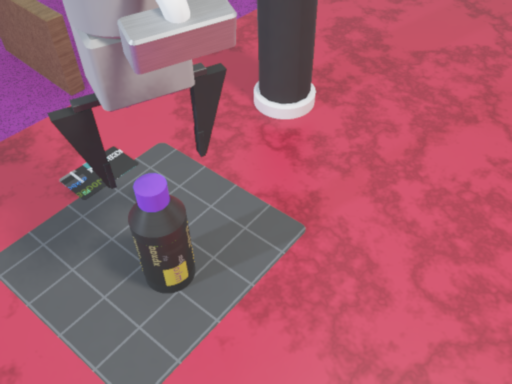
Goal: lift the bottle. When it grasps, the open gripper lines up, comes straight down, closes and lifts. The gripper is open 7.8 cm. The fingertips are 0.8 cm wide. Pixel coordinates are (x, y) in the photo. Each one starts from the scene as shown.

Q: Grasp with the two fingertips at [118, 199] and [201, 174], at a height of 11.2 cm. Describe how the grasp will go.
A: It slips out as the fingers close.

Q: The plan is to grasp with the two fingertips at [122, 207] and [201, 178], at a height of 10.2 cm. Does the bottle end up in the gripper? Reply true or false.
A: false

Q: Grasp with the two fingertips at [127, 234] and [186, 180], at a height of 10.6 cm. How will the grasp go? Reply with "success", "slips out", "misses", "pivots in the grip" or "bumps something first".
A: success
